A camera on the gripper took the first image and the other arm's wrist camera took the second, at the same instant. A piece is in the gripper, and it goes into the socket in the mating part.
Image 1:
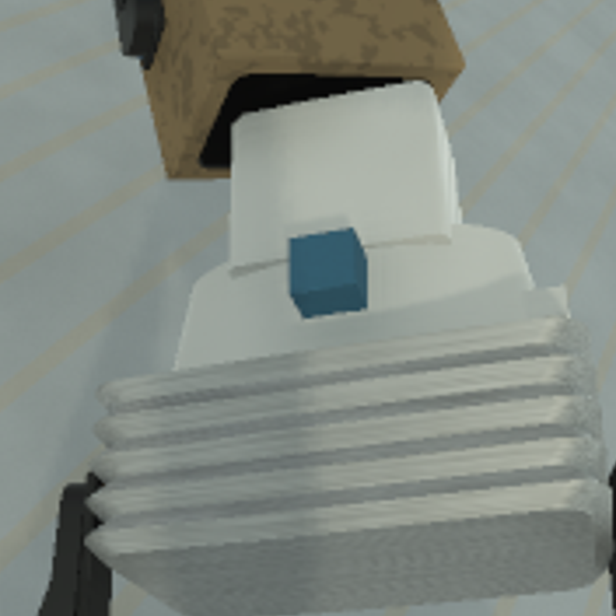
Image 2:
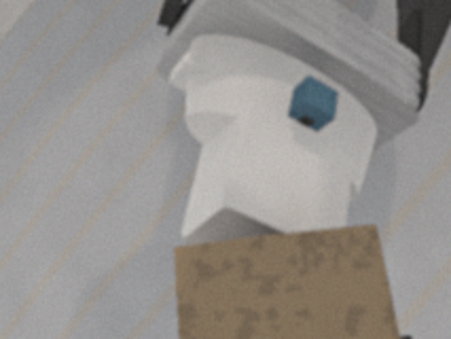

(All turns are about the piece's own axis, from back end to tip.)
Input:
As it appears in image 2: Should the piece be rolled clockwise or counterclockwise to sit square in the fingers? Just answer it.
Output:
counterclockwise

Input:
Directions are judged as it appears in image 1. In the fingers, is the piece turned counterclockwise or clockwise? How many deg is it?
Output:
counterclockwise, 13°
